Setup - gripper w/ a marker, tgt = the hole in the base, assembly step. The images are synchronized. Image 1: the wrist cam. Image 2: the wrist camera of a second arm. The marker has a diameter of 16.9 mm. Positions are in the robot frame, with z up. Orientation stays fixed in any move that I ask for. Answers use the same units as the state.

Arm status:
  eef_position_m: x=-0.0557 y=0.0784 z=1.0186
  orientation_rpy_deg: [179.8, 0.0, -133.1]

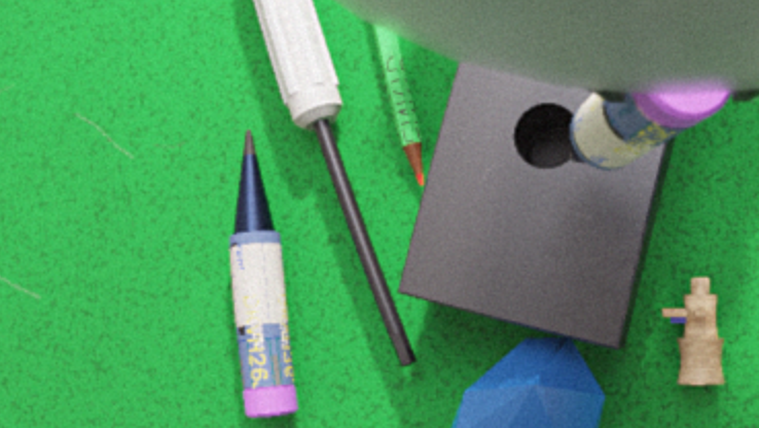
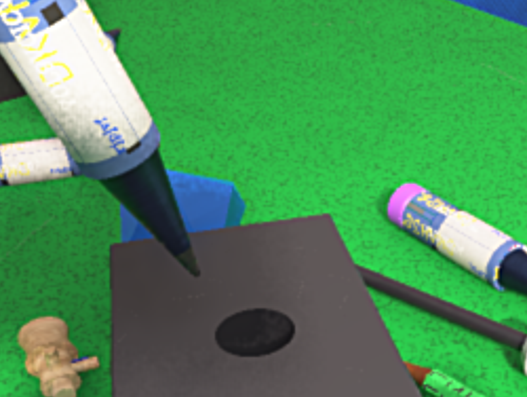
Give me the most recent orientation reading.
[179.8, 0.0, -133.1]
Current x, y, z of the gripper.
x=-0.0557 y=0.0784 z=1.0186
